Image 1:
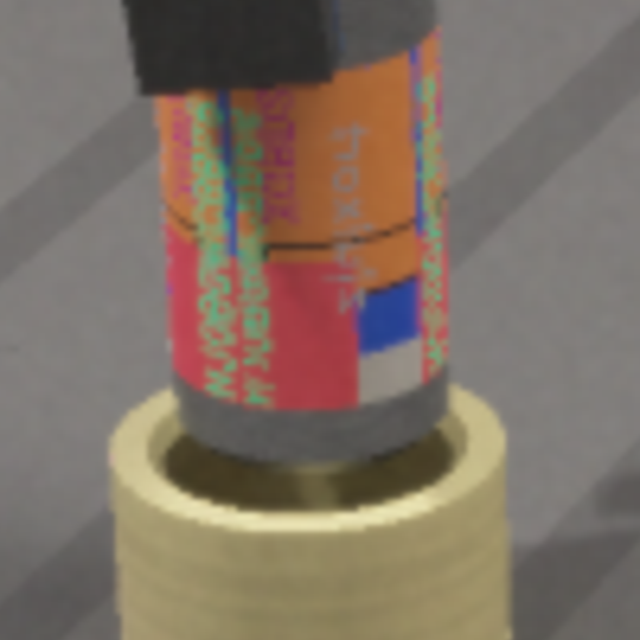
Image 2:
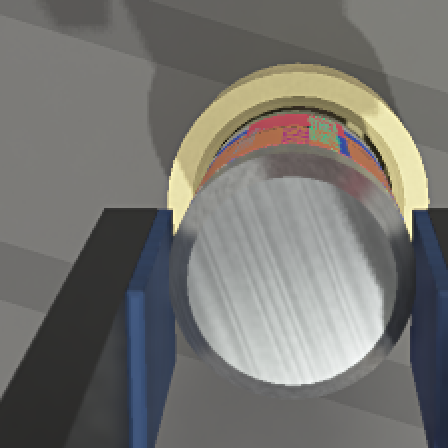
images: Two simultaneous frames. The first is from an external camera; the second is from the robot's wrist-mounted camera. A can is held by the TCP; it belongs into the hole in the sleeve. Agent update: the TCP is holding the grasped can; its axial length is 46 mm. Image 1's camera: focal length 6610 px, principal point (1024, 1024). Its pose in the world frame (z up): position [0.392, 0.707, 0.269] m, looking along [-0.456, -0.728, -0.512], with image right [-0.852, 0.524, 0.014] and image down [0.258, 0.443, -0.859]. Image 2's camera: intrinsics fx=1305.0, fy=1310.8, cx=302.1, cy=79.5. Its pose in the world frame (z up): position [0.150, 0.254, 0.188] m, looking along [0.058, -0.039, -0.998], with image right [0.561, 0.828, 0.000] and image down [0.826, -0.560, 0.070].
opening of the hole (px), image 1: (307, 443)
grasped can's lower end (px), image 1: (314, 424)
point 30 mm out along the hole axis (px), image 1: (293, 120)
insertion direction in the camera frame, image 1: [-0.01, 0.86, 0.51]
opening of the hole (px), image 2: (298, 202)
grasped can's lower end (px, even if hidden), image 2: (295, 200)
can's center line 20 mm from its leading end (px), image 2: (294, 229)
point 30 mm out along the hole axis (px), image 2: (297, 248)
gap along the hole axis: 1.7 mm
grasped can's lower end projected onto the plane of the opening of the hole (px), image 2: (296, 198)
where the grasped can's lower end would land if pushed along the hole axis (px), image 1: (315, 442)

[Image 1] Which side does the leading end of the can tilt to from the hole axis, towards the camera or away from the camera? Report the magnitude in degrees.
0°

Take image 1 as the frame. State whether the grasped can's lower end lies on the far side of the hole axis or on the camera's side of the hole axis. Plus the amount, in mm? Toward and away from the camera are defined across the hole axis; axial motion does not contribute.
far side, 0.2 mm

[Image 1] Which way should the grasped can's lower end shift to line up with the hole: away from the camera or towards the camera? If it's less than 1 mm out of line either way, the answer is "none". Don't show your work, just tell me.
none
